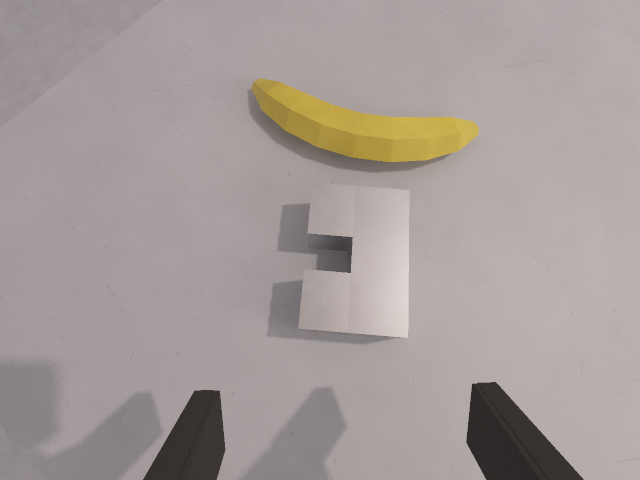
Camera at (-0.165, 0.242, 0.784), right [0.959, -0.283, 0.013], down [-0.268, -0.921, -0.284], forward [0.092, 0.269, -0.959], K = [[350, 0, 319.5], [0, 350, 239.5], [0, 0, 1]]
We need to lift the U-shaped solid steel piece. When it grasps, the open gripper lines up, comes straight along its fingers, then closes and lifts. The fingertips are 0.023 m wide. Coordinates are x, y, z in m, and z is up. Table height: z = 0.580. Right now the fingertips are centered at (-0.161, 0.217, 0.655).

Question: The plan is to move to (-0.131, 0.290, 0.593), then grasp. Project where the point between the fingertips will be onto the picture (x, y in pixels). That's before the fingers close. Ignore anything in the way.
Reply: (349, 242)

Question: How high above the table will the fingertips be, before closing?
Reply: 0.013 m

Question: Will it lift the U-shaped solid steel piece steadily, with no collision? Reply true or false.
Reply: true

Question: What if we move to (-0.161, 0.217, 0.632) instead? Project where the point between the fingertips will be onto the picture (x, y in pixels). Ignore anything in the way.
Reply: (341, 404)

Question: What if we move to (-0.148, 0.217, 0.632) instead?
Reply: (374, 394)
